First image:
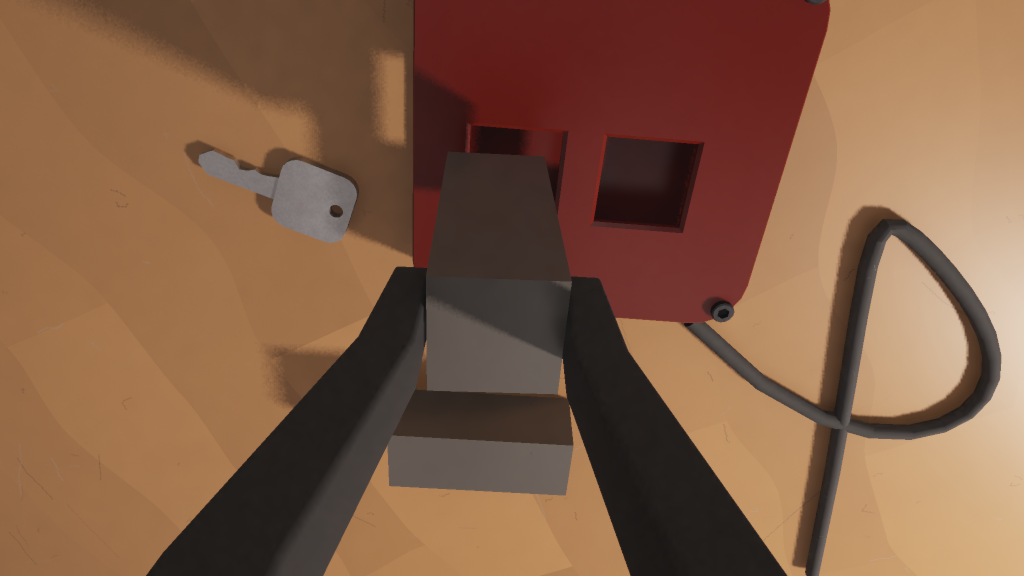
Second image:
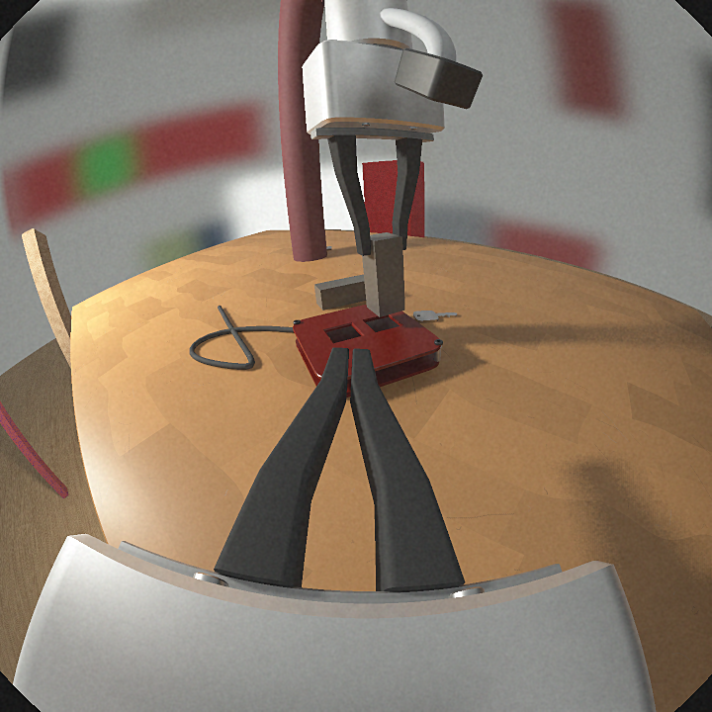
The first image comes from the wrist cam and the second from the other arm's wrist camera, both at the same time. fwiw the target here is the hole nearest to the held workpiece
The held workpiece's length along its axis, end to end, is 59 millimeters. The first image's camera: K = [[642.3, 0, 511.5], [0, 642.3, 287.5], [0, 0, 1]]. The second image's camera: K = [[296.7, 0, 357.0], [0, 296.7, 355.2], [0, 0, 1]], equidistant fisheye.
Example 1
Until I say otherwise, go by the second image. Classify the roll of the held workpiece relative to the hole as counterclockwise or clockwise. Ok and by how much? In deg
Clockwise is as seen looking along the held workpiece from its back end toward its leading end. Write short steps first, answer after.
Across its leading end, its midline runs from (373, 311) to (397, 305)
Matched to the hole, that would run from (372, 311) to (397, 305)
So it's rolled about 1° counterclockwise
=> 1 deg counterclockwise
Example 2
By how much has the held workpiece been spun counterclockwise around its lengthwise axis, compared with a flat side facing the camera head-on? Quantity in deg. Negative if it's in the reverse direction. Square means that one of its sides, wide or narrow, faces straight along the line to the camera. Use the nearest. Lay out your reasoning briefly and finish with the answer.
Across its leading end, its midline runs from (373, 311) to (397, 305)
Square to the camera, that would run from (371, 309) to (399, 307)
So it's rolled about 28° counterclockwise
=> 28
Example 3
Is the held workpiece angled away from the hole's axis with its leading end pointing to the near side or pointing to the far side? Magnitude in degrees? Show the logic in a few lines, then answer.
If it were straight, the held workpiece would be seen about 66° from end-on
It's seen about 65° from end-on
Its back end leans 66 - 65 = 1° to the near side, so its leading end points to the far side
=> 1 deg to the far side
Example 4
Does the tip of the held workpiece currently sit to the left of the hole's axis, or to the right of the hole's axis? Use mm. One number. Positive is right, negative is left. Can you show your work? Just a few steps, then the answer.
Leading end at (385, 308), hole at (382, 322)
Gap along the axis ≈ 10.3 mm
Pushed straight in, it lands at (385, 319)
Its miss has a component of 3.3 px right
Scale that way ≈ 1.22 px/mm
Offset = 3.3 / 1.22 = 2.7 mm
=> 2.7
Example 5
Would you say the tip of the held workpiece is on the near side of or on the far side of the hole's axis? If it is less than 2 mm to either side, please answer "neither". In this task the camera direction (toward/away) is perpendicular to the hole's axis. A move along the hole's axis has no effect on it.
Far side
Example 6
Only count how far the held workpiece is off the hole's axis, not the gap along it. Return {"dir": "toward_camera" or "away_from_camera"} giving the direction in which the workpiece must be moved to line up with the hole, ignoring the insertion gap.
{"dir": "toward_camera"}
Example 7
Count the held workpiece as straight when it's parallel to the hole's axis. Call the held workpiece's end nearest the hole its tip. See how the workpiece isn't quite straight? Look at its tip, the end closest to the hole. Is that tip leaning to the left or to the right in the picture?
Right
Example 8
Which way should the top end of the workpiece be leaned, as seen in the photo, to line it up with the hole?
Right
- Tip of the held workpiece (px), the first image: (494, 199)
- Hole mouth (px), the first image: (513, 174)
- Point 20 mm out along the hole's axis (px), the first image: (512, 205)
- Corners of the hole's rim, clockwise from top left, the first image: (470, 126), (563, 134), (553, 219), (466, 212)
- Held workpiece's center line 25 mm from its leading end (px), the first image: (494, 245)
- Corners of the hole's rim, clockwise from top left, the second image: (363, 320), (388, 314), (402, 325), (376, 331)
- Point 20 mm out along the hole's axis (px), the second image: (382, 299)
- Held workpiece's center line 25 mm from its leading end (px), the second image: (383, 279)
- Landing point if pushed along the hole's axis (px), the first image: (495, 183)
